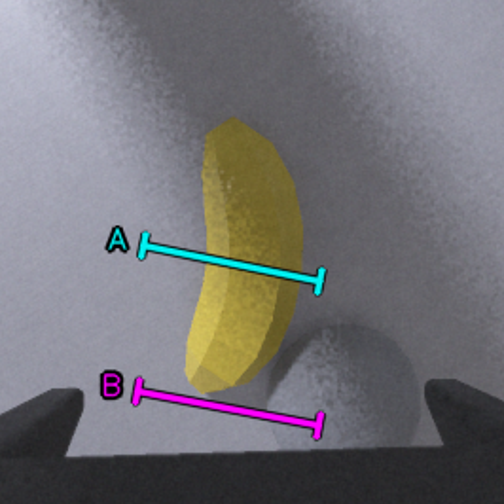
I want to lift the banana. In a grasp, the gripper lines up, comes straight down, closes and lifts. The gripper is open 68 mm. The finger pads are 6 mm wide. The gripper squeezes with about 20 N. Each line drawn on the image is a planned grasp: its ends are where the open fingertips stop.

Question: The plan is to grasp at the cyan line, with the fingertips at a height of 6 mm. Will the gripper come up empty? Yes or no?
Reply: No
